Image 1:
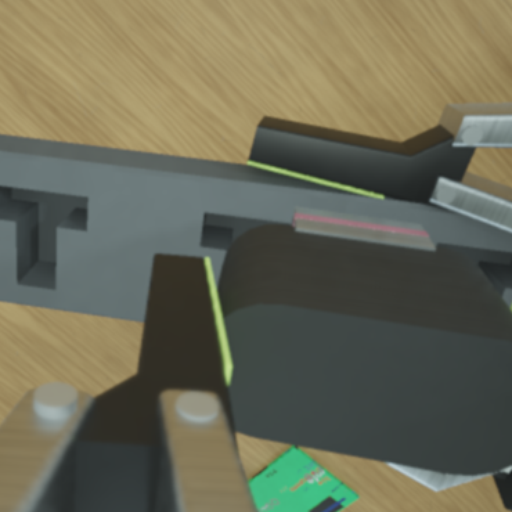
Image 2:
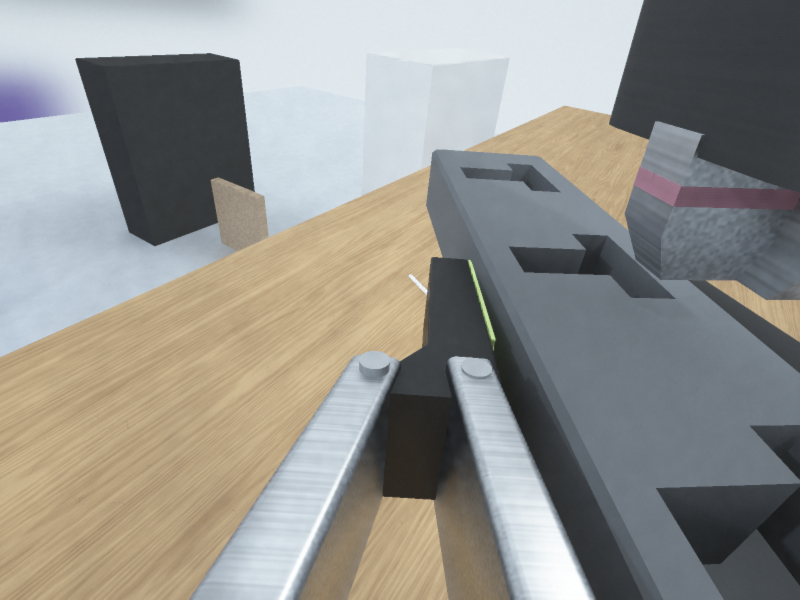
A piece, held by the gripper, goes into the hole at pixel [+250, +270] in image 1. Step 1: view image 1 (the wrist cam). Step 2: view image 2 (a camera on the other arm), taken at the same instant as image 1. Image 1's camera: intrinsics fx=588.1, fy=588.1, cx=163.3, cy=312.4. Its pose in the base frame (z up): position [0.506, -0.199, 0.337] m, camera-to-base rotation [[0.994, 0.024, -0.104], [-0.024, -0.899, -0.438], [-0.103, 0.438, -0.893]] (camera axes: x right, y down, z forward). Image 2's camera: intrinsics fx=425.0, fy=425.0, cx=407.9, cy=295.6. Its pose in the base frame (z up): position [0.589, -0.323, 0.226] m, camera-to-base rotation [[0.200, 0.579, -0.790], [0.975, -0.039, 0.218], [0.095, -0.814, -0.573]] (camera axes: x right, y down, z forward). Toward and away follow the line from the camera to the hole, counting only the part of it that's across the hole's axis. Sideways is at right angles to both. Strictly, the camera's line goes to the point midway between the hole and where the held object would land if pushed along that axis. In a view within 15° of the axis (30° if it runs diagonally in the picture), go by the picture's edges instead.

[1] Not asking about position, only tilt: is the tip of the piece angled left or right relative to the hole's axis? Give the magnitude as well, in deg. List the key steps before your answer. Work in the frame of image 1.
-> Tip at (339, 258)
50 mm back along its center line: (362, 360)
If it were straight, that would be at (376, 356)
The difference has a component of 14.4 px left
At about 5.73 px/mm, that's 14.4 / 5.73 = 2.5 mm
Its tail end leans asin(2.5 / 50) = 3° that way, so its tip points right
=> 3 degrees right

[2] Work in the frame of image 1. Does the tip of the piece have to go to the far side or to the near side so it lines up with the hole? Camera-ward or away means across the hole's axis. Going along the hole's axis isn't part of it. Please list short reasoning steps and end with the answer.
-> Image 1: tip at (339, 258), hole at (250, 270)
Image 2: tip at (700, 269), hole at (577, 261)
Let g be the gap along the axis, d the offset away from image 1's camera, and s the offset to the right in image 1
s ≈ 23.8 mm
In image 1 it looks -2.7 mm out along the axis: 0.37 g + 0.91 d - 0.17 s = -2.7
In image 2 it looks 4.4 mm out along the axis: 0.91 g - 0.32 d - 0.26 s = 4.4
Solving: g = 10.6 mm, d = -2.8 mm
=> Far side

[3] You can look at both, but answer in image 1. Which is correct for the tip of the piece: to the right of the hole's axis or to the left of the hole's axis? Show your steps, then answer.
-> Tip at (339, 258), hole at (250, 270)
Gap along the axis ≈ 10.6 mm
Pushed straight in, it lands at (334, 245)
Its miss has a component of 87.5 px right
Scale that way ≈ 3.67 px/mm
Offset = 87.5 / 3.67 = 23.8 mm
=> Right
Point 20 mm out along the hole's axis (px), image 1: (249, 299)
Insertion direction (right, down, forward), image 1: [0.13, -0.44, 0.89]
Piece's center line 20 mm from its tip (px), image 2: (752, 157)
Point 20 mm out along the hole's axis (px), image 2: (607, 176)
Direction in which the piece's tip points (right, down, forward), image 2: [-0.06, 0.85, 0.52]
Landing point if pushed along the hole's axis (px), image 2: (675, 316)
